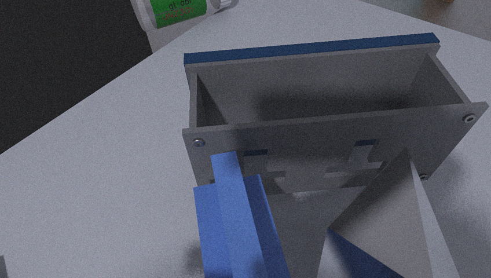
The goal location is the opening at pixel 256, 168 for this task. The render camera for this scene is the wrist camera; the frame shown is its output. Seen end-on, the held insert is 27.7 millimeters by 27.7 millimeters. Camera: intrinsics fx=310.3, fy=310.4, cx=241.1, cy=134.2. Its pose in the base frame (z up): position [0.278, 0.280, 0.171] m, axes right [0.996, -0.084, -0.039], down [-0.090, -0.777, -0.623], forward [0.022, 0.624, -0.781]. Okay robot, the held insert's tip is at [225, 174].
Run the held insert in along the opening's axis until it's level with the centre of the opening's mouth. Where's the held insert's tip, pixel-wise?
[224, 152]
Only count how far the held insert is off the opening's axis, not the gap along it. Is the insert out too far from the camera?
No
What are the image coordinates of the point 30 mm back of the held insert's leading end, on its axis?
[241, 247]
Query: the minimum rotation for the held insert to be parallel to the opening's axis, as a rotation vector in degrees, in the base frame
[2, 0, -7]
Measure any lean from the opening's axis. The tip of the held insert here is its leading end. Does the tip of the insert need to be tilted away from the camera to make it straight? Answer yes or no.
no
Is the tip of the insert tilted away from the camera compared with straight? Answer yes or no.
yes
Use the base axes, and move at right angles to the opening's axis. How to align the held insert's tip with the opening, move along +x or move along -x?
+x
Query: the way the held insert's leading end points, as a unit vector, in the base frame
[-0.13, 0.99, -0.04]
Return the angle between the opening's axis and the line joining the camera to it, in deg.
58°
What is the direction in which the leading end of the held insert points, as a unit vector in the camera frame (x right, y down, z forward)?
[-0.21, -0.73, 0.65]
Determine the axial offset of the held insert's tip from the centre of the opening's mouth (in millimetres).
10.6 mm
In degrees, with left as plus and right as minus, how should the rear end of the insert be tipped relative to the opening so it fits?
+8°
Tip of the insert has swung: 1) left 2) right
1
